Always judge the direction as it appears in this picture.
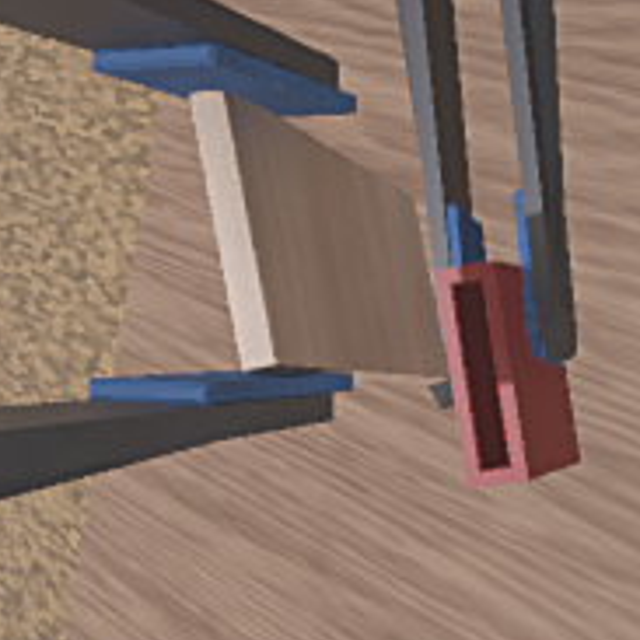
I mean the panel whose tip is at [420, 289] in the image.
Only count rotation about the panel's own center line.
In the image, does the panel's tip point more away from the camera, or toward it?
away
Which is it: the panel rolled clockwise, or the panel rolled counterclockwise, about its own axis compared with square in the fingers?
counterclockwise
